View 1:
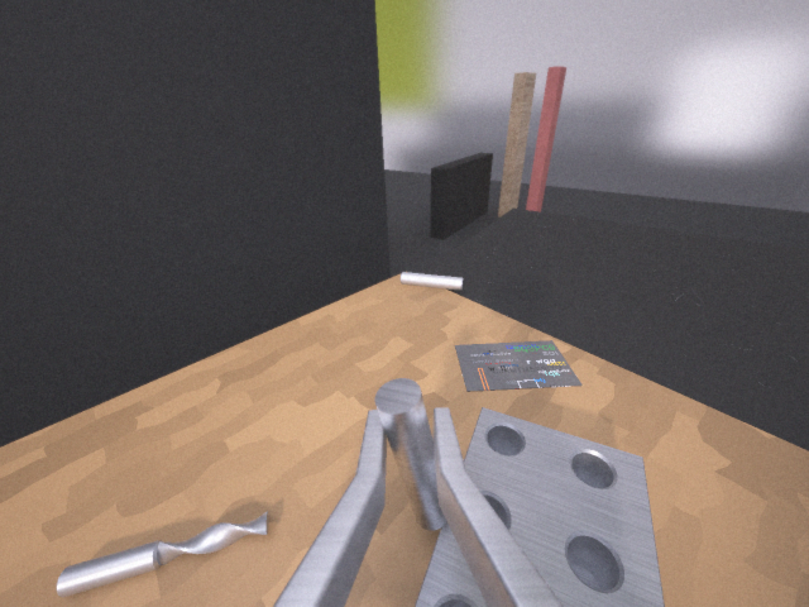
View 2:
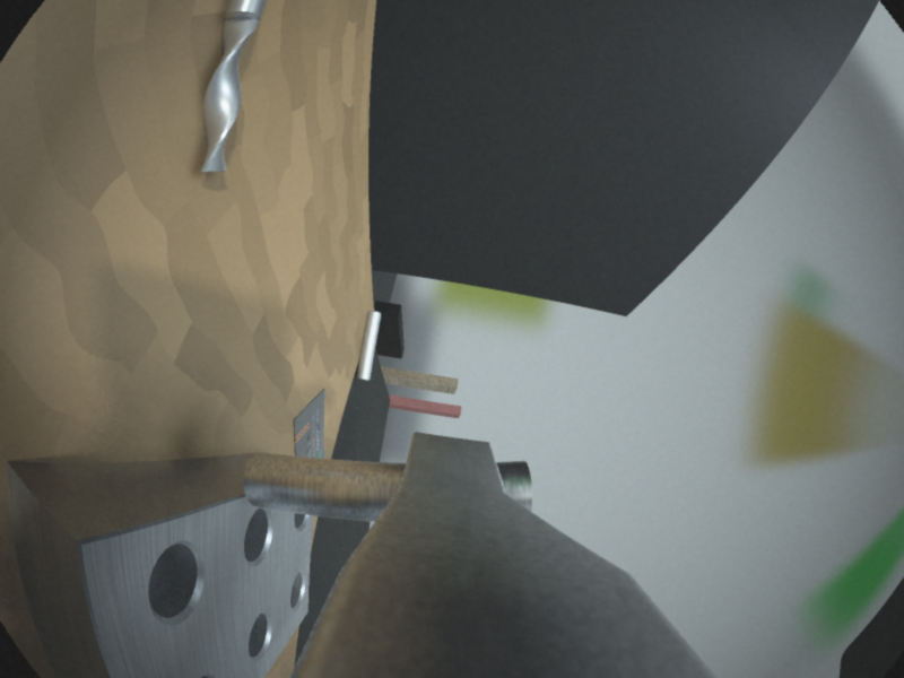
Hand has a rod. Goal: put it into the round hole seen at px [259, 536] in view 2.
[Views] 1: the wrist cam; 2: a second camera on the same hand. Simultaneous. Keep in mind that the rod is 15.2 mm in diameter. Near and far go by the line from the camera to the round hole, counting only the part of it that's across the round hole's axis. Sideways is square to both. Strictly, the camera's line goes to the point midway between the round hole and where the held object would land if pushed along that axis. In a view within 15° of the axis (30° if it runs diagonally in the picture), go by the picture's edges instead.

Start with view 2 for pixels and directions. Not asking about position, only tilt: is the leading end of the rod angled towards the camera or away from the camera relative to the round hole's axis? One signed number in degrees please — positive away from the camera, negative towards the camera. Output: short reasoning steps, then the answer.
If it were straight, the rod would be seen about 64° from end-on
It's seen about 58° from end-on
Its rear end leans 64 - 58 = 6° towards the camera, so its leading end points away from the camera
So: +6
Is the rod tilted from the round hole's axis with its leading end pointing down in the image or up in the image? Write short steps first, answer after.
Leading end at [258, 479]
50 mm back along its center line: [442, 493]
If it were straight, that would be at [440, 519]
The difference has a component of 22.6 px up in the image
At about 3.85 px/mm, that's 22.6 / 3.85 = 5.9 mm
Its rear end leans asin(5.9 / 50) = 7° that way, so its leading end points down in the image
So: down
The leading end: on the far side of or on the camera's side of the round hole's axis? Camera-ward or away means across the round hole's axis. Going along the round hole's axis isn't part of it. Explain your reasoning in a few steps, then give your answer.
View 2: leading end at [258, 479], round hole at [259, 536]
View 1: leading end at [431, 511], round hole at [486, 514]
Let g be the gap along the axis, d the offset away from view 2's camera, and s the offset downward in view 2
s ≈ -16.5 mm
In view 2 it looks -4.5 mm out along the axis: 0.92 g + 0.4 d + 0.03 s = -4.5
In view 1 it looks -6.2 mm out along the axis: 0.48 g + 0.8 d - 0.36 s = -6.2
Solving: g = 3.0 mm, d = -17.0 mm
So: camera's side
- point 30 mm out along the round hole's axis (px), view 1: [494, 472]
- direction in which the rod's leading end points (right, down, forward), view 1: [0.19, 0.84, 0.51]
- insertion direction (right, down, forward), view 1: [0.03, 0.85, 0.52]
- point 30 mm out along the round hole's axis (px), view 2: [351, 562]
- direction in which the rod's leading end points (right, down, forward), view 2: [-1.00, 0.00, -0.04]
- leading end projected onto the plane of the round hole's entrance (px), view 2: [249, 476]
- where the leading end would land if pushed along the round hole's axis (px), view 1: [431, 514]
